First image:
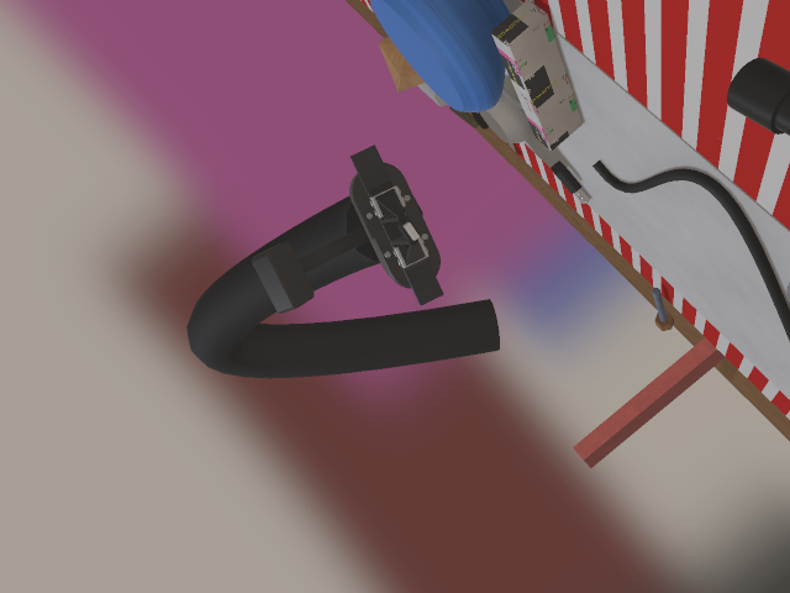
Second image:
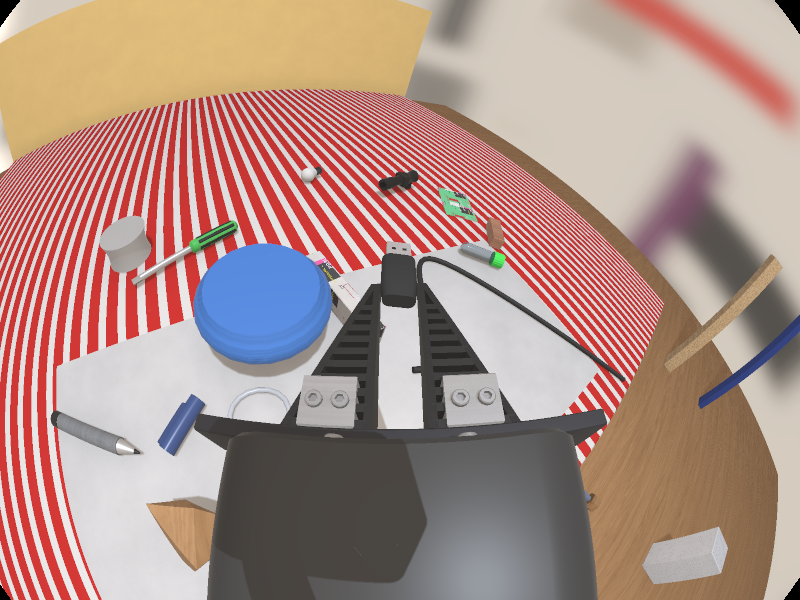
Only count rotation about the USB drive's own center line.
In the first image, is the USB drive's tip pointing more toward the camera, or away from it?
Toward
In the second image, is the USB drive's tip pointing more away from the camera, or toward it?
Away
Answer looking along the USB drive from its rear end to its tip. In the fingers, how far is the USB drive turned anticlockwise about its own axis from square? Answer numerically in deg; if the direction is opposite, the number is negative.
-10.0
